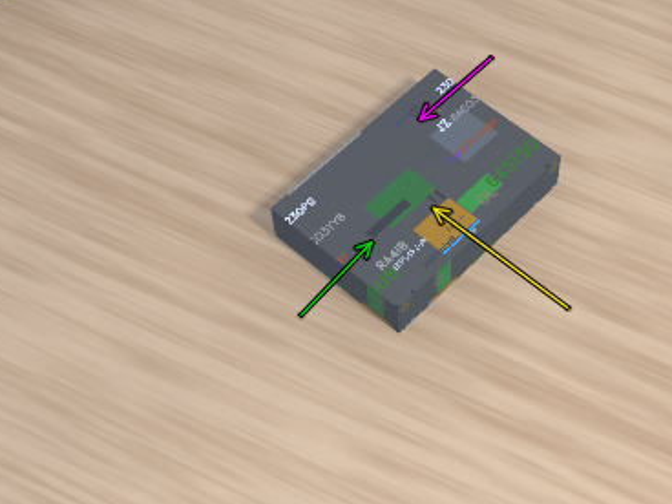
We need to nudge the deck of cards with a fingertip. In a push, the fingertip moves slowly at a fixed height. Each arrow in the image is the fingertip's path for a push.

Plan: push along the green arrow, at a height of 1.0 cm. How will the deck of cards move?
It slides along with almost no turn.
